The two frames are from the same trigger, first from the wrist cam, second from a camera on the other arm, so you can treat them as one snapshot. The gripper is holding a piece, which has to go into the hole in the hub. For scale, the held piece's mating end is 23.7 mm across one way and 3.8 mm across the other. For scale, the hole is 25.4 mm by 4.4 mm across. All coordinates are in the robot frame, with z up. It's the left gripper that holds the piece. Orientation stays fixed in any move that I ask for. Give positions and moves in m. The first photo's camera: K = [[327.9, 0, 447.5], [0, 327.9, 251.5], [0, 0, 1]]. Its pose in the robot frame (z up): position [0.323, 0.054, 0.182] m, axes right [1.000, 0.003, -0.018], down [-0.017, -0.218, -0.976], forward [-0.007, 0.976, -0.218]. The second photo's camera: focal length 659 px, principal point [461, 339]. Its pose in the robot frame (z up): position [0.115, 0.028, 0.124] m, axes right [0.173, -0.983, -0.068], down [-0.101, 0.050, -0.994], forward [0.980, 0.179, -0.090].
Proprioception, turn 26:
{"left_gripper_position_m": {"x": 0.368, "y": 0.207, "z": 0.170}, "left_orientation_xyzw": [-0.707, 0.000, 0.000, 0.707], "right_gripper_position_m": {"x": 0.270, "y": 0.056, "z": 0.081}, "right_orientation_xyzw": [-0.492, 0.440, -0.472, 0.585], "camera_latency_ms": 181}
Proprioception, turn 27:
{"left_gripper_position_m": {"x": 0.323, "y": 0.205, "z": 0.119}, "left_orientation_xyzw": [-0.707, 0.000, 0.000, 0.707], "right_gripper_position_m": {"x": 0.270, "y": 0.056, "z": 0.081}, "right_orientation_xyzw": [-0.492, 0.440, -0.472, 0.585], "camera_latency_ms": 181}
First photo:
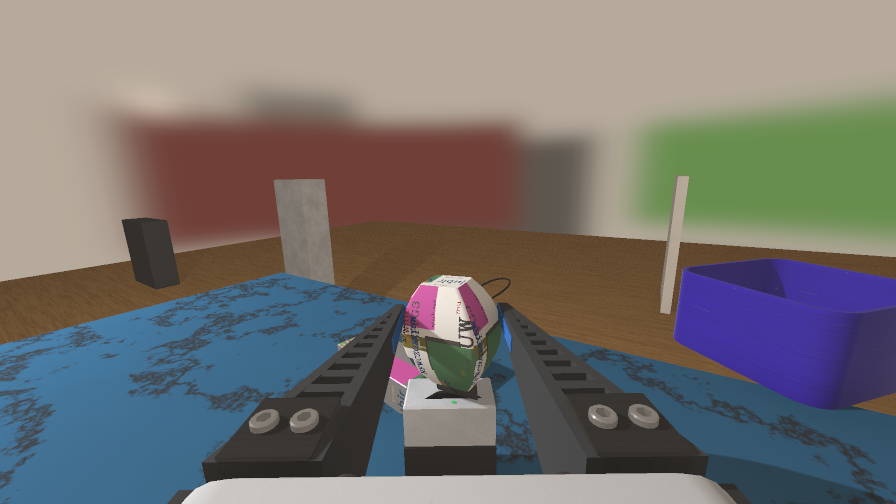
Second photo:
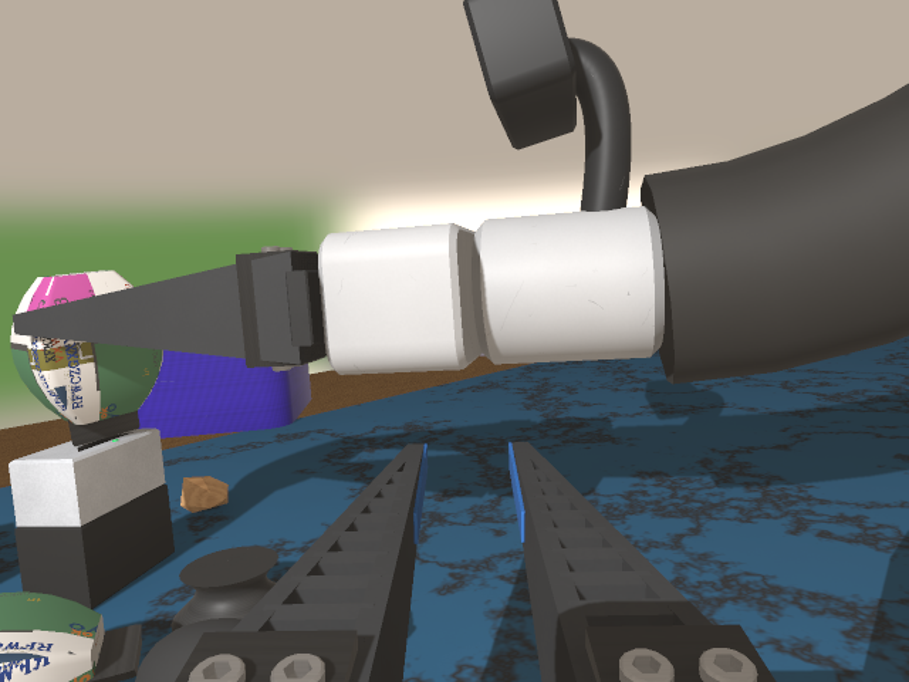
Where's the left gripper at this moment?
{"x": 0.323, "y": 0.205, "z": 0.119}
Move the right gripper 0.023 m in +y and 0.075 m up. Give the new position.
{"x": 0.270, "y": 0.079, "z": 0.156}
